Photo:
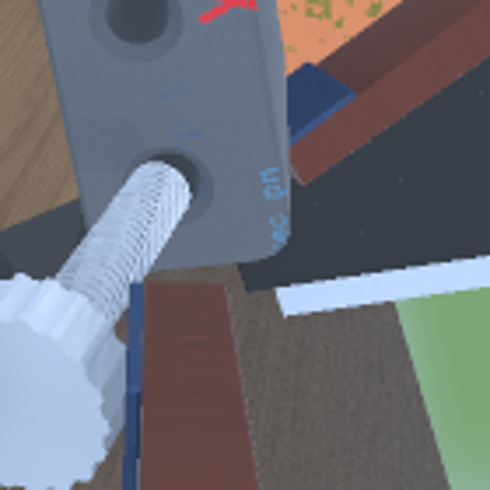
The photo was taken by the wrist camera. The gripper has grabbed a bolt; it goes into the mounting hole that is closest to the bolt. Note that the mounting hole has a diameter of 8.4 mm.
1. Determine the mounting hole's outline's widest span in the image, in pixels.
64 px

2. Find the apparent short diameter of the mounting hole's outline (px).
55 px

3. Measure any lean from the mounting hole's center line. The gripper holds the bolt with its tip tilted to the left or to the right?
The tip is tilted to the right.

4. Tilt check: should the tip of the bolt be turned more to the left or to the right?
left

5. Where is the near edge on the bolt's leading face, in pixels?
x=164, y=162

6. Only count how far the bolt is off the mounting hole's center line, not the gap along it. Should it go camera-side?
No.

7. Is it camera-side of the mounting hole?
Yes.

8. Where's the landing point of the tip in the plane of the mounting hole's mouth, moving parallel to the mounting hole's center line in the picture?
x=168, y=143

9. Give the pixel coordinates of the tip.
x=160, y=189

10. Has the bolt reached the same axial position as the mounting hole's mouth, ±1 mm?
no

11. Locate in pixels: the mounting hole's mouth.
x=168, y=187

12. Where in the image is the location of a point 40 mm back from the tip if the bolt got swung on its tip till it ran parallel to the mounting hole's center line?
x=124, y=421

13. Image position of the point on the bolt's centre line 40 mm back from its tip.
x=14, y=402

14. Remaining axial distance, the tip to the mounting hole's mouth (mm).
11.6 mm

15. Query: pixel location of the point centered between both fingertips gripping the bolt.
x=32, y=345
